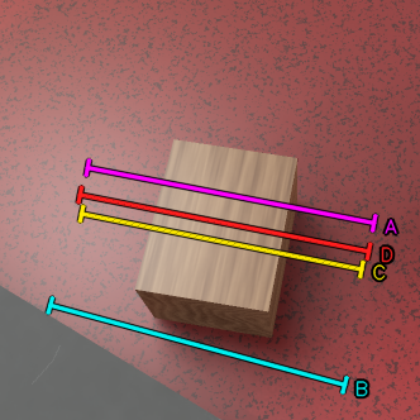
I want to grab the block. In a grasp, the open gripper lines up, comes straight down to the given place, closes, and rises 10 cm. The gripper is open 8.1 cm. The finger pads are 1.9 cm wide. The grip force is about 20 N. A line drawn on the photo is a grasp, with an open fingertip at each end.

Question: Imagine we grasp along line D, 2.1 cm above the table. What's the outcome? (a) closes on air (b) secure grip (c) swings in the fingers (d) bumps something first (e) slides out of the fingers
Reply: b
